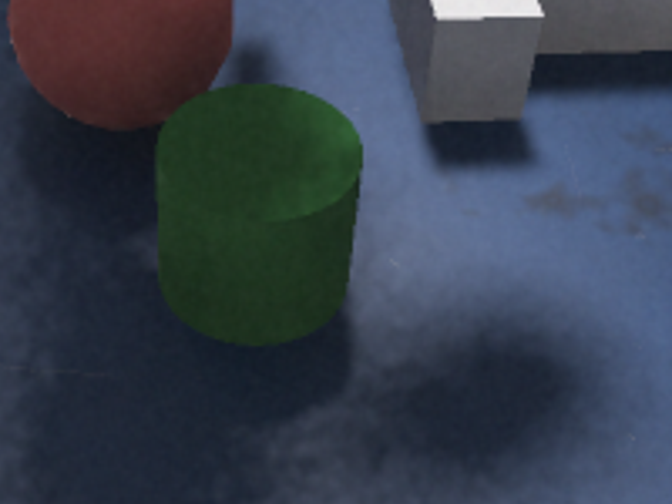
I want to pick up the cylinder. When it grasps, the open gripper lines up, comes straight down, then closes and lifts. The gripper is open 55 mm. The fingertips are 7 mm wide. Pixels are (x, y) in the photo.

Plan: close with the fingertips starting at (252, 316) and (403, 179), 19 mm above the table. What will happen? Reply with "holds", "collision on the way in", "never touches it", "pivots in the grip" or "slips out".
slips out
